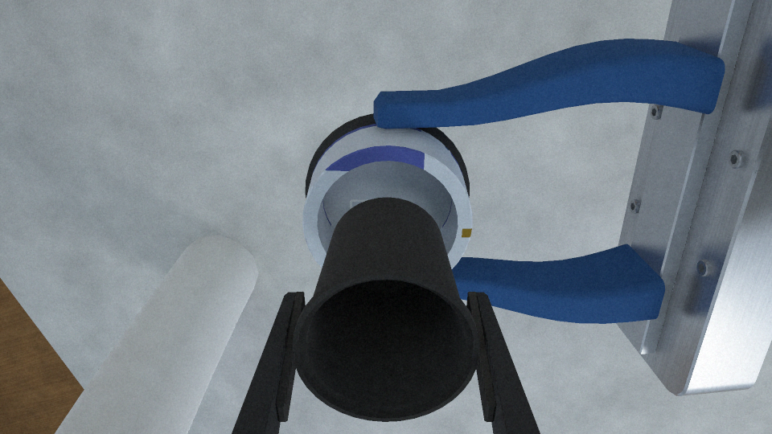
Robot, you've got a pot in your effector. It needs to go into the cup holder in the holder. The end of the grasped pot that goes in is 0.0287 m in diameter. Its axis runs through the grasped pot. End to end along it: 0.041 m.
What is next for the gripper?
It's lined up and straight, so slide it straight in.
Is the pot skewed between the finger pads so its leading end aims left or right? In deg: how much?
0°
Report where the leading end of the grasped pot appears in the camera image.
(387, 247)
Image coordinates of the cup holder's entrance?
(387, 226)
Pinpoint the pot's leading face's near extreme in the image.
(386, 197)
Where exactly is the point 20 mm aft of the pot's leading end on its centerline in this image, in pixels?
(386, 291)
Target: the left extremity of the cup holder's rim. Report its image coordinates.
(317, 226)
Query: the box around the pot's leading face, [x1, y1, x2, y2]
[331, 197, 442, 293]
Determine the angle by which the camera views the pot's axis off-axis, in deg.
30
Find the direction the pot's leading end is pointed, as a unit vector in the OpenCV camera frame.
[0.01, -0.46, 0.89]
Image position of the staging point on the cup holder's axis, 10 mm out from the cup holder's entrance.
(387, 245)
